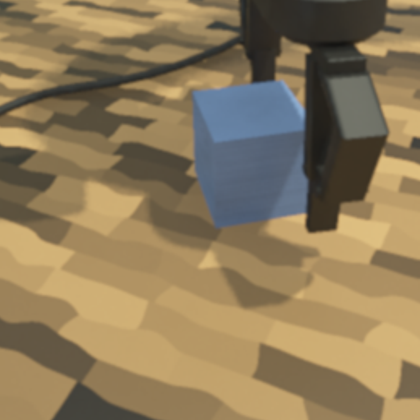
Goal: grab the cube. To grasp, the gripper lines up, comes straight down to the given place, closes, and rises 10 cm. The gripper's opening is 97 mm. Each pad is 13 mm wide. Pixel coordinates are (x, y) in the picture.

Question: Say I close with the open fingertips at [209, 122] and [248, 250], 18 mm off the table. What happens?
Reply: It's held firmly, and lifts cleanly.
